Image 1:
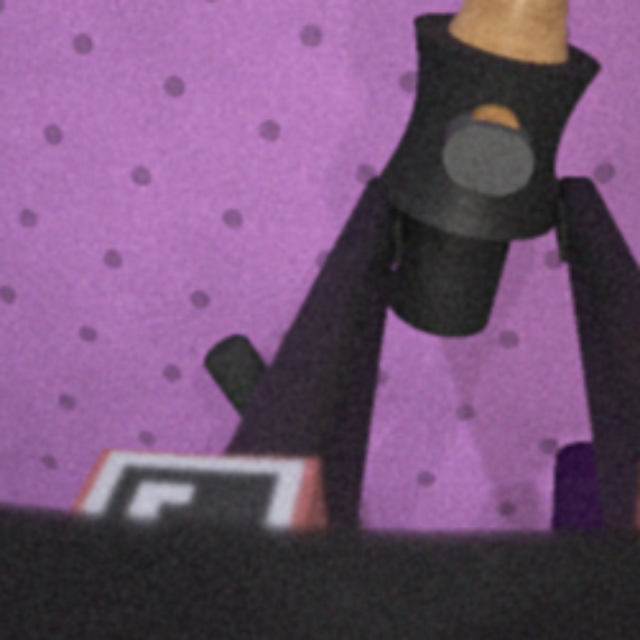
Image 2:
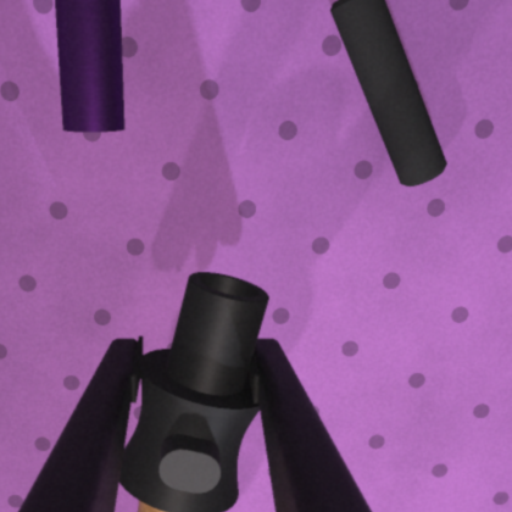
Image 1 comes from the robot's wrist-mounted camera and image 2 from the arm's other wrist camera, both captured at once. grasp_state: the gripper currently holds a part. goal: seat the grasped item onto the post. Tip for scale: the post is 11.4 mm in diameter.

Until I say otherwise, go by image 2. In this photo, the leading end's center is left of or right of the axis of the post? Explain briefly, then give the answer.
Leading end at (229, 285), post at (94, 129)
Gap along the axis ≈ 30.0 mm
Pushed straight on, it lands at (232, 129)
Its miss has a component of 138.0 px right
Scale that way ≈ 5.43 px/mm
Offset = 138.0 / 5.43 = 25.4 mm
=> right
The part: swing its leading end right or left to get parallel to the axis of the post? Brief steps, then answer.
Leading end at (229, 285)
50 mm back along its center line: (172, 496)
If it were straight, that would be at (225, 500)
The difference has a component of 53.3 px left
At about 4.48 px/mm, that's 53.3 / 4.48 = 11.9 mm
Its rear end leans asin(11.9 / 50) = 14° that way, so its leading end points right
=> left
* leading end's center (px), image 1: (438, 310)
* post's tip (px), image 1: (586, 459)
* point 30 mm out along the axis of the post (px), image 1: (596, 311)
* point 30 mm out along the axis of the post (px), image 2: (101, 286)
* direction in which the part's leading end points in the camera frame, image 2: [0.24, -0.91, -0.34]
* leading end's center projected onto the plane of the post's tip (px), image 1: (441, 459)
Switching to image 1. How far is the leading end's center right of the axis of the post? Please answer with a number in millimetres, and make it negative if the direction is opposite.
-25.4
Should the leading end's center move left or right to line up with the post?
right
